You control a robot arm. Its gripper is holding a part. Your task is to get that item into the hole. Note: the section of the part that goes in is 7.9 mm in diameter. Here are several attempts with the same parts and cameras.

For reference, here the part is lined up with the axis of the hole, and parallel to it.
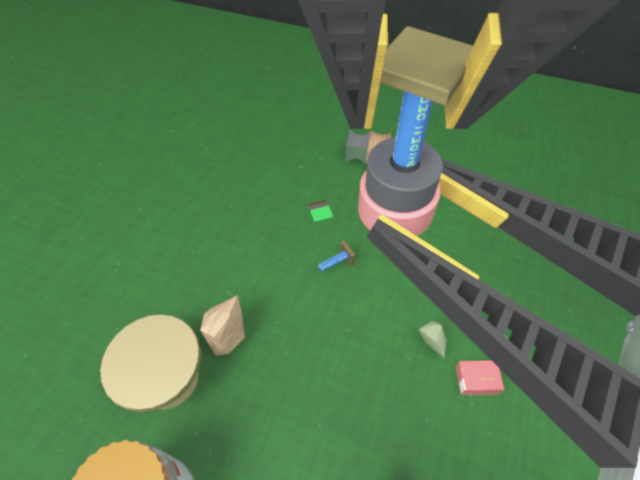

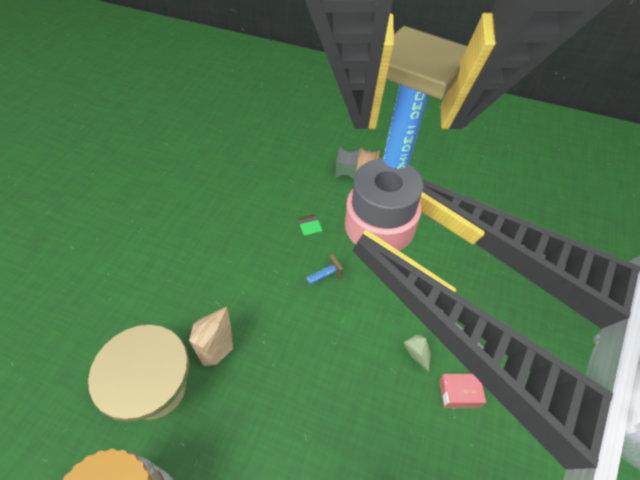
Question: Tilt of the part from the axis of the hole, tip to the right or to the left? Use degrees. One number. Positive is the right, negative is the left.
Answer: -1.7
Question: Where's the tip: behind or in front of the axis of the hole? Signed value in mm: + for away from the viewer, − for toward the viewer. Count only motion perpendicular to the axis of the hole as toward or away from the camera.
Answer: -3
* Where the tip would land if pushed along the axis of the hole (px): [390, 189]
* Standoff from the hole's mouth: 13 mm

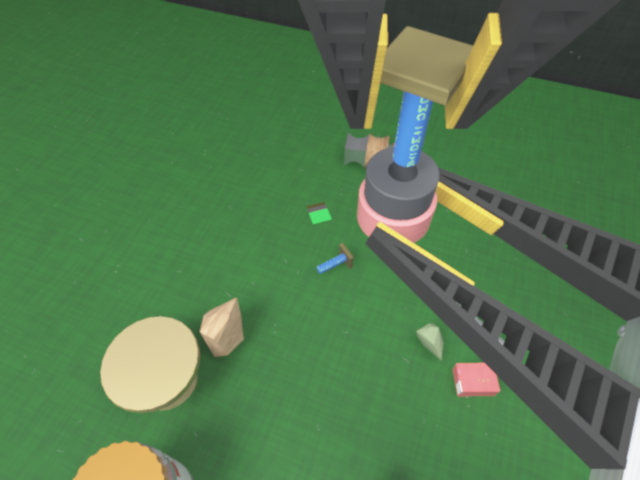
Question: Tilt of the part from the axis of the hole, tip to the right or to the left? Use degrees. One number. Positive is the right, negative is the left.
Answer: 0.3
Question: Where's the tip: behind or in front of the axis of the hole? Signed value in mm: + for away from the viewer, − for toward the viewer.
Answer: 0
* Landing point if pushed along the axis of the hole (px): [403, 171]
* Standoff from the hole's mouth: 6 mm

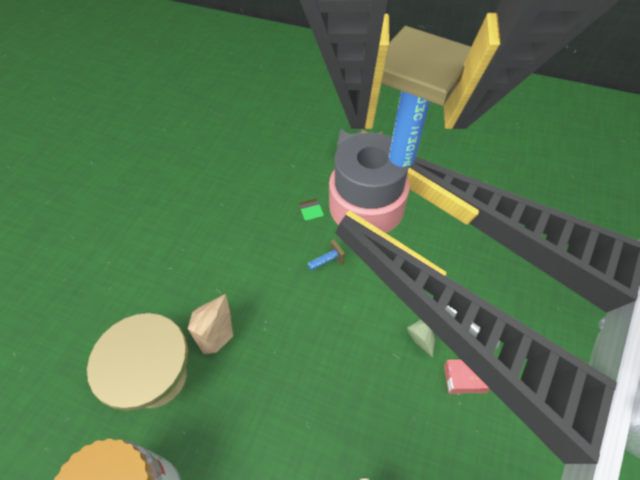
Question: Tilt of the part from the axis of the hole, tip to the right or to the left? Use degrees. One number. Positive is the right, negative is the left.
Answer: -1.1
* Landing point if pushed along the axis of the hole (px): [401, 158]
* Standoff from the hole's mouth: 0 mm
